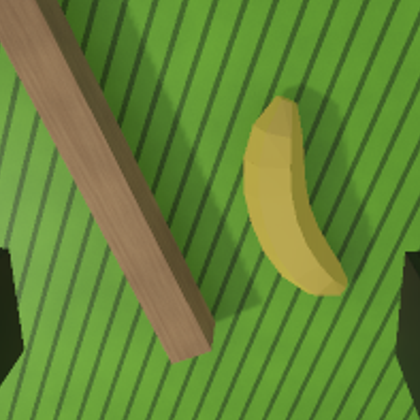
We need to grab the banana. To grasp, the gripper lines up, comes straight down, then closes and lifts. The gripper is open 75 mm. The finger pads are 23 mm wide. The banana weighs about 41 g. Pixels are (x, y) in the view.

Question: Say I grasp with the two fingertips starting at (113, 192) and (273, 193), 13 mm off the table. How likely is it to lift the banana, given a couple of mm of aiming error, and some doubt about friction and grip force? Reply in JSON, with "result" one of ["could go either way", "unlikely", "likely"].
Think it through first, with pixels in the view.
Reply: Way in: a finger hits the banana at (275, 224).
Answer: {"result": "unlikely"}
